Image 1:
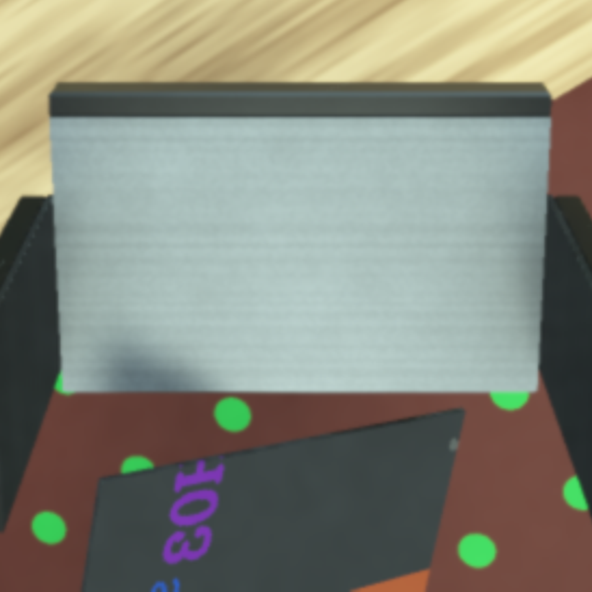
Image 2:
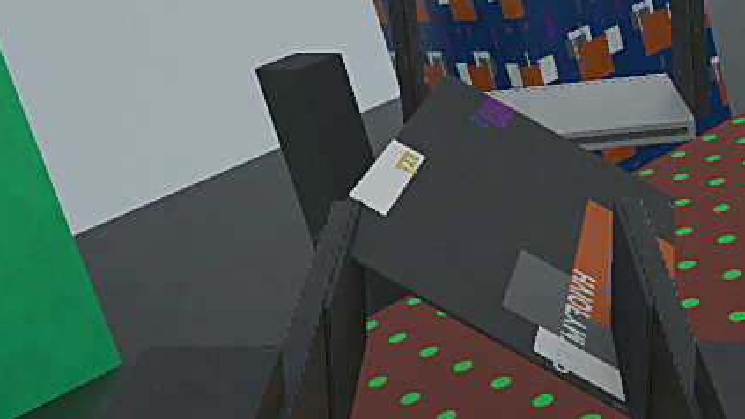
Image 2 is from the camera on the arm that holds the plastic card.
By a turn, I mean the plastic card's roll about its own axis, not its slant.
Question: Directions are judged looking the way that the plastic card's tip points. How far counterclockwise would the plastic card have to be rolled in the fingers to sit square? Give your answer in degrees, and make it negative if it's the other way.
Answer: 28
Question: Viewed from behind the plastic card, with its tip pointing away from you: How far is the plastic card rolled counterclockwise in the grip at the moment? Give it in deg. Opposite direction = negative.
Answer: -28
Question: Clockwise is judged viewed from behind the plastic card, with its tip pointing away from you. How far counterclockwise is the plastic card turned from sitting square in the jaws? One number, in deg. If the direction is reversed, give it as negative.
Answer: -28
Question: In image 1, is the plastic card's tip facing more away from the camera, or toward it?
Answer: Toward
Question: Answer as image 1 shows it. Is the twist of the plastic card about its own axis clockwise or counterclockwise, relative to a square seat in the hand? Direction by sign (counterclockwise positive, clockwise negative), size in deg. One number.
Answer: 28
